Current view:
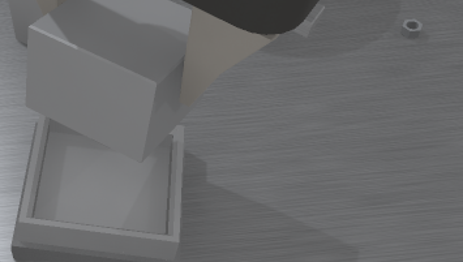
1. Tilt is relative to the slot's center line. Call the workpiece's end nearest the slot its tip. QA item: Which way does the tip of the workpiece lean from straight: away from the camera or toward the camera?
The tip leans 8° toward the camera.
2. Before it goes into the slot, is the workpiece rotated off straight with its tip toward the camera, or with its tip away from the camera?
It's rotated with its tip toward the camera.
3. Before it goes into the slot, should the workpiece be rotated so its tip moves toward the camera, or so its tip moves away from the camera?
It should be rotated so its tip moves away from the camera.
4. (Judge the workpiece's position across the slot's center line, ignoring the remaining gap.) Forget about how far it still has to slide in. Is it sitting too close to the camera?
No
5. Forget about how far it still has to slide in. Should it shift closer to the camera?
Yes
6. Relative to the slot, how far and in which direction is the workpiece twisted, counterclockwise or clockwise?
It's twisted 27° clockwise.
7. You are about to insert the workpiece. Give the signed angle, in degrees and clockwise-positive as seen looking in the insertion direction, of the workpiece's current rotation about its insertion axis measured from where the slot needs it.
+27°
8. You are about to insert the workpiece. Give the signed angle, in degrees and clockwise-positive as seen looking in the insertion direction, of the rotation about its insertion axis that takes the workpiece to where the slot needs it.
-27°
